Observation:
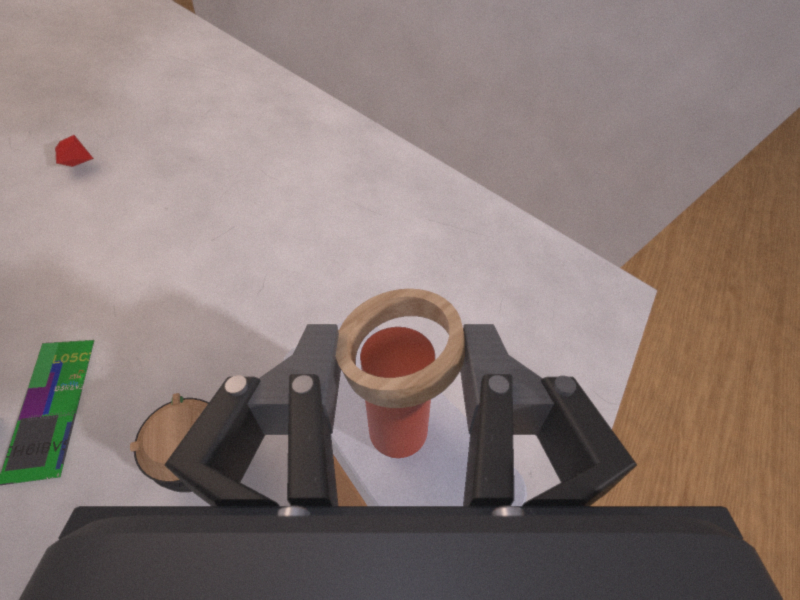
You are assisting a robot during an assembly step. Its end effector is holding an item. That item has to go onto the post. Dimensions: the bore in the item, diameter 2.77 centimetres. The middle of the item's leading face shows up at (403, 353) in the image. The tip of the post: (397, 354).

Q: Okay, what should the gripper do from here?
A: Tilt the item's back end 12 deg to the right, pivoting on its leading end. Move the item 5.1 mm away from the viewer. Then guide it straight on.
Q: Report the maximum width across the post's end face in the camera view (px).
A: 75 px
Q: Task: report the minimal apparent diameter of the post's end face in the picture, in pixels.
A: 61 px
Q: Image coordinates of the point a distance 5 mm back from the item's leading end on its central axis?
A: (399, 341)
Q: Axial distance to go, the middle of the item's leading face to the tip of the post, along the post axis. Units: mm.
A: 7.5 mm
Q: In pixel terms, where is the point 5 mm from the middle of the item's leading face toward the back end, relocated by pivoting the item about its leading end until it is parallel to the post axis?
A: (403, 341)
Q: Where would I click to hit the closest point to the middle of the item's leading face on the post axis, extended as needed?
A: (397, 339)
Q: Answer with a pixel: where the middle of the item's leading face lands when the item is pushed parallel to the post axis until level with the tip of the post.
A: (403, 368)
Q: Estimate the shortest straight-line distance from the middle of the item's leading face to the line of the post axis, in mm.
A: 5.3 mm
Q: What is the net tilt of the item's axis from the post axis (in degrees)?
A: 12 deg
